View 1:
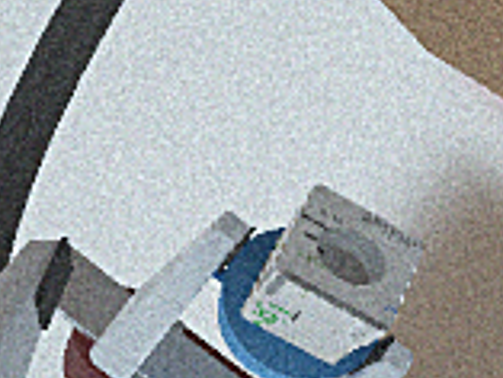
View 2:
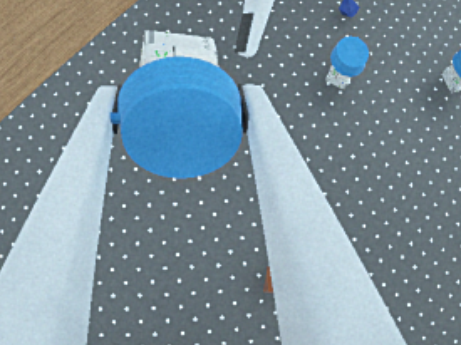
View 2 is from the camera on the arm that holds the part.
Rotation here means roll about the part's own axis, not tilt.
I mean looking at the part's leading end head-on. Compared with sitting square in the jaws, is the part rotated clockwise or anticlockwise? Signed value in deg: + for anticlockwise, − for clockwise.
9
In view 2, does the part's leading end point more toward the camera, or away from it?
Away
